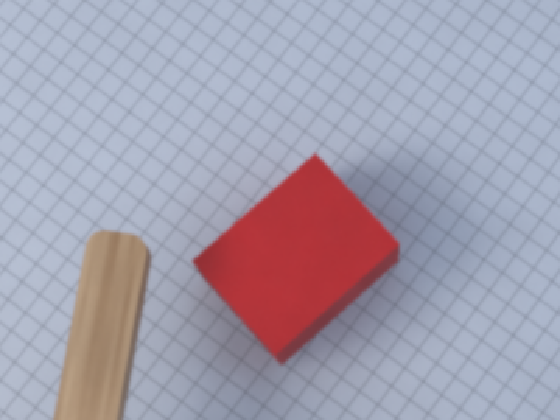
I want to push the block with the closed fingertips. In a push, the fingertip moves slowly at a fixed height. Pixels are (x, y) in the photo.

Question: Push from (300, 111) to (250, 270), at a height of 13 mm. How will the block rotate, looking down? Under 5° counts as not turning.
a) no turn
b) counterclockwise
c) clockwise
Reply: b
